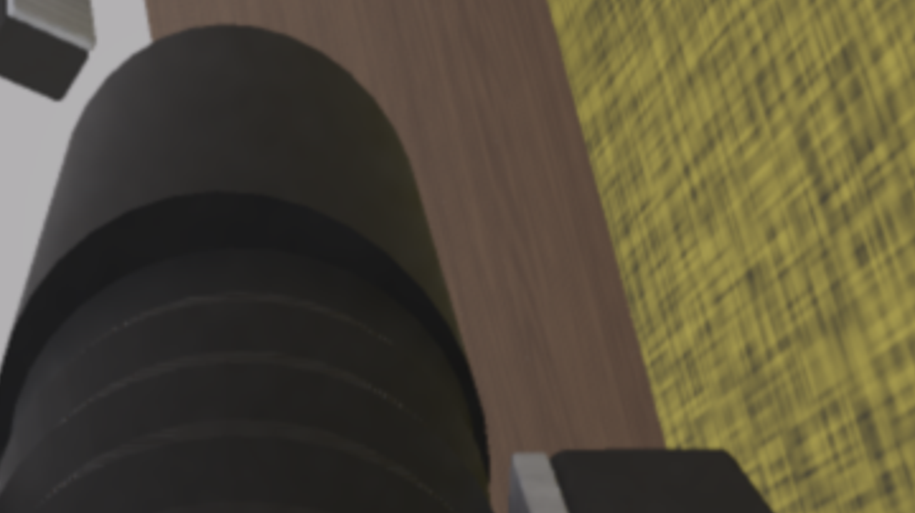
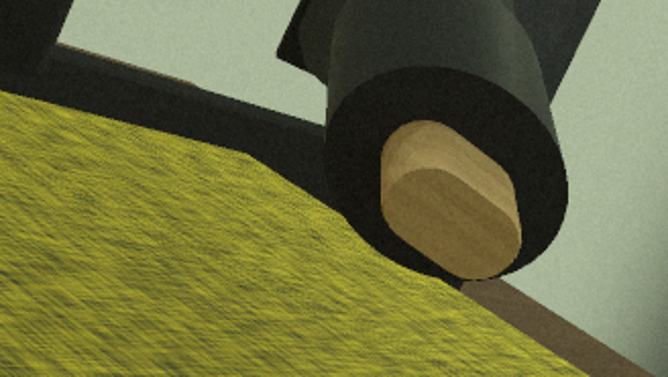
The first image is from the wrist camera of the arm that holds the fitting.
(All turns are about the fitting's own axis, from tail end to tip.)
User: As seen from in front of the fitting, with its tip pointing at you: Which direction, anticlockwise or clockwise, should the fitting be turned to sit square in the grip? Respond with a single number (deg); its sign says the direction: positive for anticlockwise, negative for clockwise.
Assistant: 13

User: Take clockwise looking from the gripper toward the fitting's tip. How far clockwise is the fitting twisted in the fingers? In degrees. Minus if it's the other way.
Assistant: -13

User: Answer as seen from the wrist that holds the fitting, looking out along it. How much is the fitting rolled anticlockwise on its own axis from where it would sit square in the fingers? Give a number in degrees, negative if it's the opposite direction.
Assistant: 13
